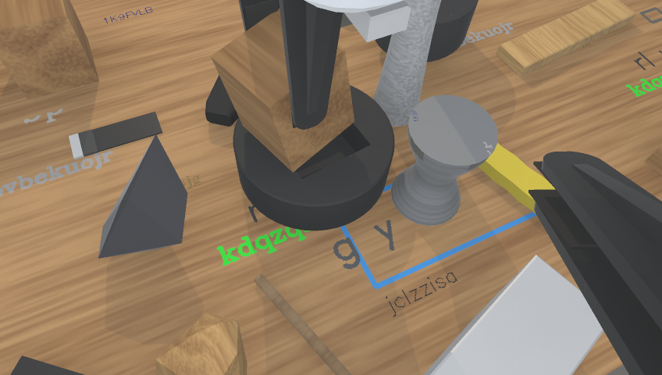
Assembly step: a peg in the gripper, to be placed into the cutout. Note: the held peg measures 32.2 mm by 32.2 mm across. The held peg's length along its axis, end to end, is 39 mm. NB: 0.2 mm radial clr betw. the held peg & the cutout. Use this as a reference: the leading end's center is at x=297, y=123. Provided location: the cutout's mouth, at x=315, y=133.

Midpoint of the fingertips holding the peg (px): x=285, y=86
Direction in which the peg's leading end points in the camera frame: [0.12, 0.49, 0.87]
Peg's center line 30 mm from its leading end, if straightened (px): x=297, y=68
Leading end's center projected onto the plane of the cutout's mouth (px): x=297, y=132
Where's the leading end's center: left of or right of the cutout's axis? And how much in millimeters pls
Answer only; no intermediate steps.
Left, 7.2 mm
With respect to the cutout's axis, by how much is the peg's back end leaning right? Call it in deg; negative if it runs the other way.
-10
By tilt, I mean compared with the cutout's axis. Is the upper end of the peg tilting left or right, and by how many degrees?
Left, 10 degrees
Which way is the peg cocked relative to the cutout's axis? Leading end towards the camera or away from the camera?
Away
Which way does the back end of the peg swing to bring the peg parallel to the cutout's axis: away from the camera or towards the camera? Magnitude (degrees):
Away, 2°
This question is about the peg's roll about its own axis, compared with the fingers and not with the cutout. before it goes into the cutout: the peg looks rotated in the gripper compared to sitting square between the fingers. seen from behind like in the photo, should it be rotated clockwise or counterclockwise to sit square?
clockwise
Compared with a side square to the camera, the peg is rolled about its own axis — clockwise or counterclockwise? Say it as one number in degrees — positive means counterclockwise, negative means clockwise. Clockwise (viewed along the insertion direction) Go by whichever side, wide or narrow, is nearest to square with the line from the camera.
+27
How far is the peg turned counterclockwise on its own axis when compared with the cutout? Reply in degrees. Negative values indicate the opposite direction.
+9
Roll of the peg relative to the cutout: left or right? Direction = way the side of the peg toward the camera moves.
Right
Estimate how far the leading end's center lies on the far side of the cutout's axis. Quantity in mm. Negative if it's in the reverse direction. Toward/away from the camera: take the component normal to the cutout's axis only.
+0.3
